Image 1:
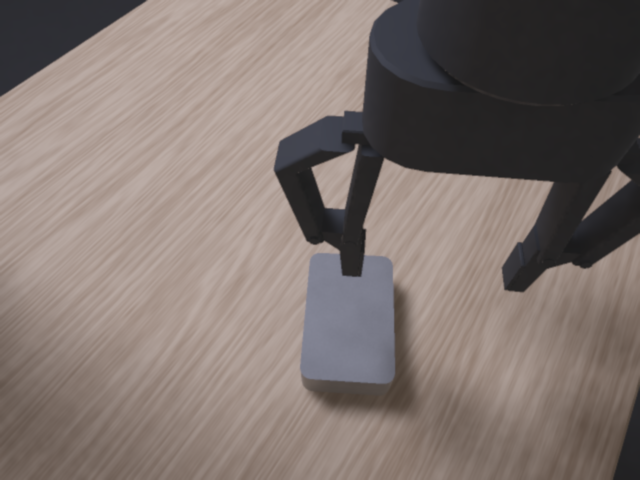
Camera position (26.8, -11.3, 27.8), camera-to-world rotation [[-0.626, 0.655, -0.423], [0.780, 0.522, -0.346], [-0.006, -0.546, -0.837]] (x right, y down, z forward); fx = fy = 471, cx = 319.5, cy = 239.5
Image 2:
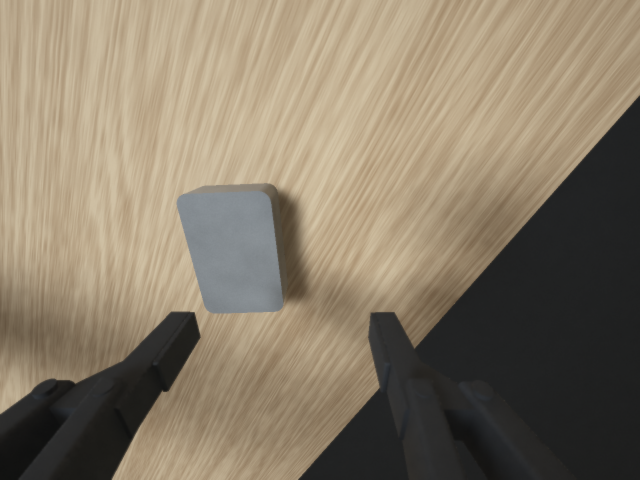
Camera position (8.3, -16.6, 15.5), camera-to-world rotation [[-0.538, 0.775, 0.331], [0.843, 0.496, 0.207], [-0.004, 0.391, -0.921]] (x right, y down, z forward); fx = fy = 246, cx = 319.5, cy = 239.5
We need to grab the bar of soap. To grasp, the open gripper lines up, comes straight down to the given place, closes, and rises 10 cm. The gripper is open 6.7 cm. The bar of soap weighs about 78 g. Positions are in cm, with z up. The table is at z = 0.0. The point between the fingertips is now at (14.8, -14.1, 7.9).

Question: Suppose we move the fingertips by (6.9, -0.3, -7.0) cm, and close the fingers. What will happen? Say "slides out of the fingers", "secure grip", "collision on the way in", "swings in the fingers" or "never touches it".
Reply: never touches it

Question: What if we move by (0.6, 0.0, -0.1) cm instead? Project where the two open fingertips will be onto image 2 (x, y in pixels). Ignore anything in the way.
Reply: (193, 332) and (359, 332)

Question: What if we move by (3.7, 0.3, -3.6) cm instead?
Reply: (207, 324) and (323, 324)

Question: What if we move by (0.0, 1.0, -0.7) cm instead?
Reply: (229, 322) and (385, 323)

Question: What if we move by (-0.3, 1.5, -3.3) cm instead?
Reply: (256, 288) and (384, 288)

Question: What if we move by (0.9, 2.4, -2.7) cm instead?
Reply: (258, 319) and (386, 319)

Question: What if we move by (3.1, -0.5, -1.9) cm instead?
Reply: (183, 333) and (316, 333)

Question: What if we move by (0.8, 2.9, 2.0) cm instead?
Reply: (240, 414) and (431, 415)
